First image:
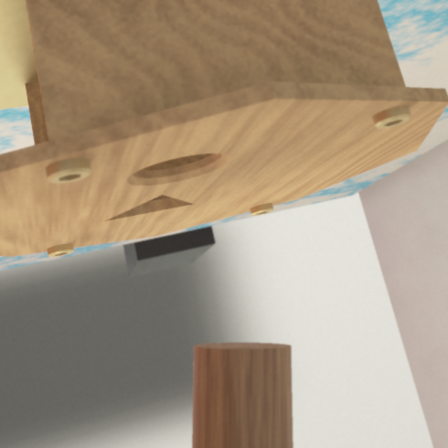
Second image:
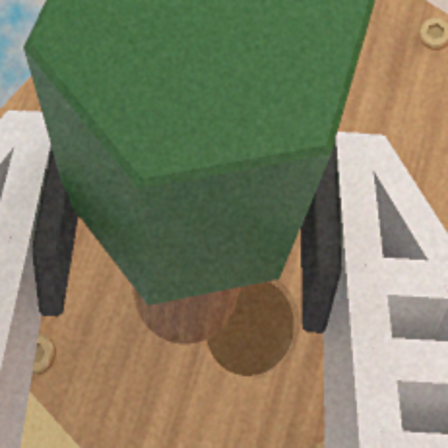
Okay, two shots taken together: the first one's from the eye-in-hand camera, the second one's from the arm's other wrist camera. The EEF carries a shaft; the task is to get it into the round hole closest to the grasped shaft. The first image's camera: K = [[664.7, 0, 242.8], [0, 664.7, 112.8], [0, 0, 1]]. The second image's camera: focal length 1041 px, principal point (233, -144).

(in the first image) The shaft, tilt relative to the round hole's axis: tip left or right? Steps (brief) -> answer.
Tip at (242, 345)
10 mm back along its center line: (242, 415)
If it were straight, that would be at (258, 413)
The difference has a component of 15.8 px left
At about 6.69 px/mm, that's 15.8 / 6.69 = 2.4 mm
Its back end leans asin(2.4 / 10) = 14° that way, so its tip points right
=> right
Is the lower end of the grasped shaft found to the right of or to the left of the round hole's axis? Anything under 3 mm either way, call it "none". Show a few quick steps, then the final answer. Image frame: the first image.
Tip at (242, 345), round hole at (178, 170)
Gap along the axis ≈ 29.2 mm
Pushed straight in, it lands at (201, 165)
Its miss has a component of 23.0 px right
Scale that way ≈ 6.04 px/mm
Offset = 23.0 / 6.04 = 3.8 mm
=> right
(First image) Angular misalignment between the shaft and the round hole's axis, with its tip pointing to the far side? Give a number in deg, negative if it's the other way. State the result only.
-1
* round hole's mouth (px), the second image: (247, 324)
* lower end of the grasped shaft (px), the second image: (185, 286)
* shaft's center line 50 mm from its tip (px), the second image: (193, 184)
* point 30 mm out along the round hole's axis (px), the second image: (210, 287)
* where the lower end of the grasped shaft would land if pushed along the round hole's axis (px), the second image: (224, 322)
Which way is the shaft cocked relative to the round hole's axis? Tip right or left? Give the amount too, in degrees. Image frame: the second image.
left, 14°
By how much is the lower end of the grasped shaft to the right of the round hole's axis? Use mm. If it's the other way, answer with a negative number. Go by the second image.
-3.8
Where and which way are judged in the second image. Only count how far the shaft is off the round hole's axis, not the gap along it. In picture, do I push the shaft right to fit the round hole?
Yes
